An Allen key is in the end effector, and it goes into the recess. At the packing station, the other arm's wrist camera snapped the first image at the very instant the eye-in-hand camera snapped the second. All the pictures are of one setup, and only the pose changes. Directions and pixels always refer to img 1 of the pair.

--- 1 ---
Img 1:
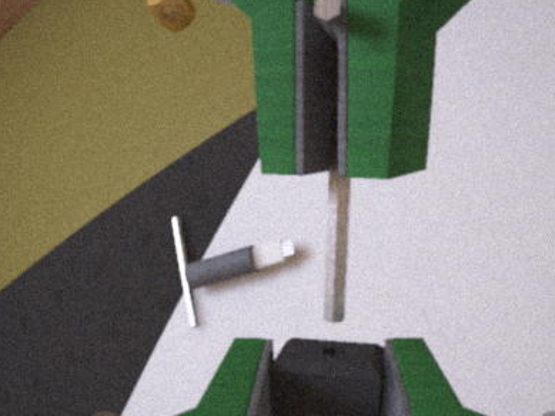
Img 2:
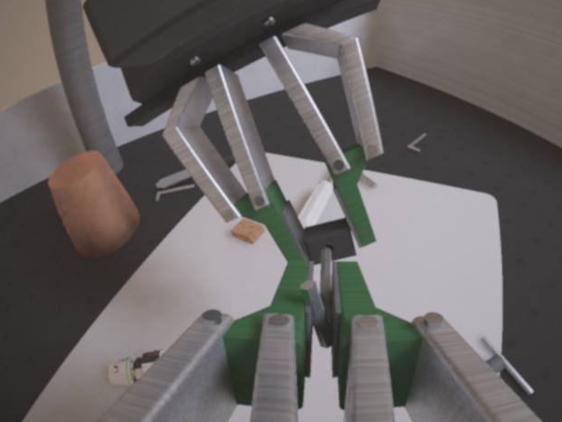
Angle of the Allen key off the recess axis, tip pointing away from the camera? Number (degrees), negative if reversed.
-2
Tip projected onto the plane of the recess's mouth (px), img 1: (333, 356)
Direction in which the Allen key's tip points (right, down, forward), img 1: [-0.04, 0.99, 0.15]

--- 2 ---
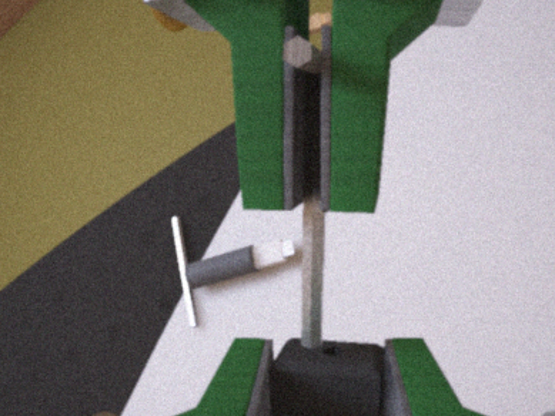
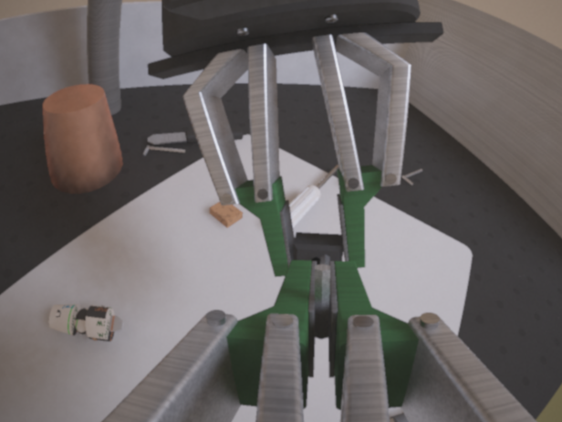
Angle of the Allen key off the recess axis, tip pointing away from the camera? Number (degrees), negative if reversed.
4
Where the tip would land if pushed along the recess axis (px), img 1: (311, 354)
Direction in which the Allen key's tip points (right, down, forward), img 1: [-0.03, 0.96, 0.26]

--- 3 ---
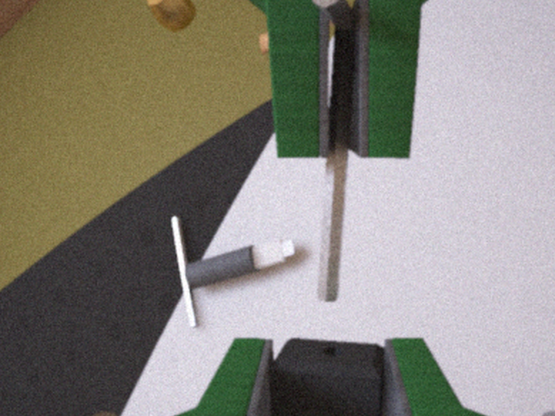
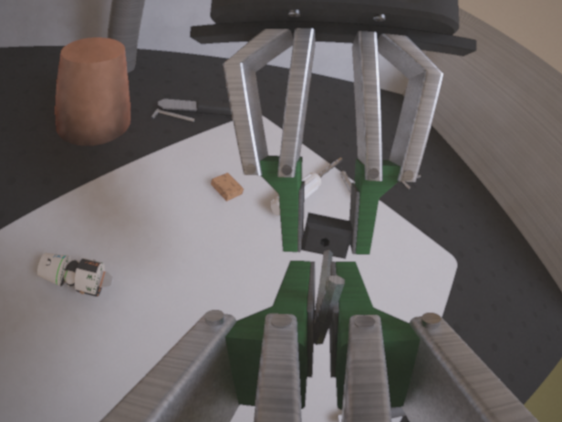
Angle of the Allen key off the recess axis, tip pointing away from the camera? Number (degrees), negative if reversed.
0
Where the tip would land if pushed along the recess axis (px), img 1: (327, 349)
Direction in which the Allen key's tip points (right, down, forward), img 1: [-0.06, 0.98, 0.20]

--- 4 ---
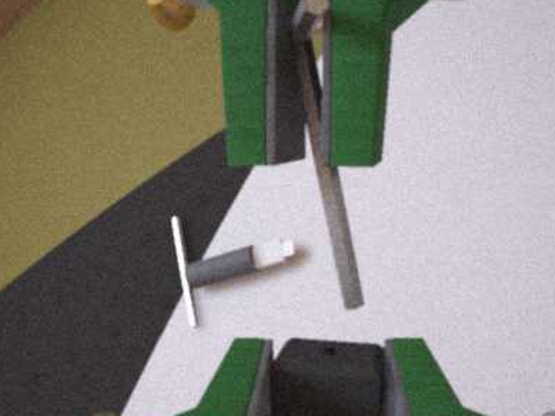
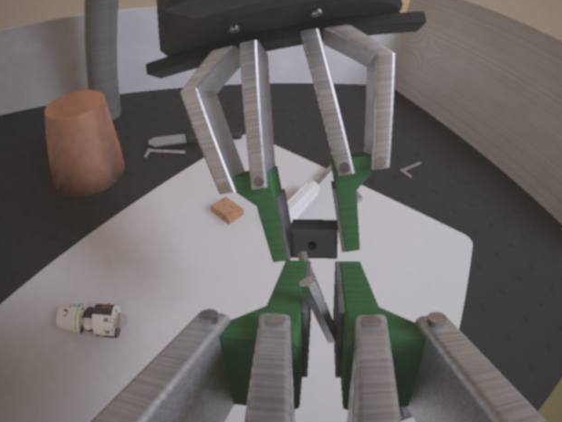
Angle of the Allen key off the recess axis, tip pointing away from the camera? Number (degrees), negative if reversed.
-2
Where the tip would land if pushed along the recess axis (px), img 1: (352, 352)
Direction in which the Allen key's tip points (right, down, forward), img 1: [0.20, 0.97, 0.15]
